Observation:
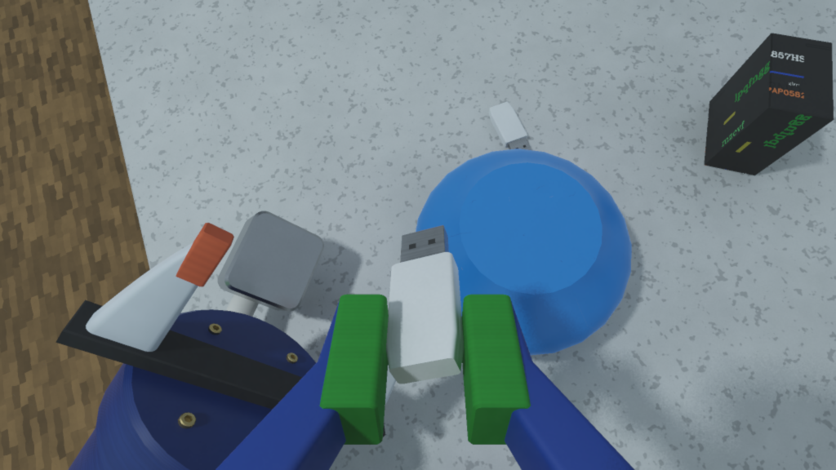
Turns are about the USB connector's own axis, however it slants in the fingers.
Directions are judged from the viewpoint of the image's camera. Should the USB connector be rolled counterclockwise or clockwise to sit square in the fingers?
clockwise

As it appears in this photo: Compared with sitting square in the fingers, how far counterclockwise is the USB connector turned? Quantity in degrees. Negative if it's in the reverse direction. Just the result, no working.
18.4

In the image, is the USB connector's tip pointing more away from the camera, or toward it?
away

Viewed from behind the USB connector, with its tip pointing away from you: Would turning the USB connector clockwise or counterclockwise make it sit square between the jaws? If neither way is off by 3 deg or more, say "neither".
clockwise
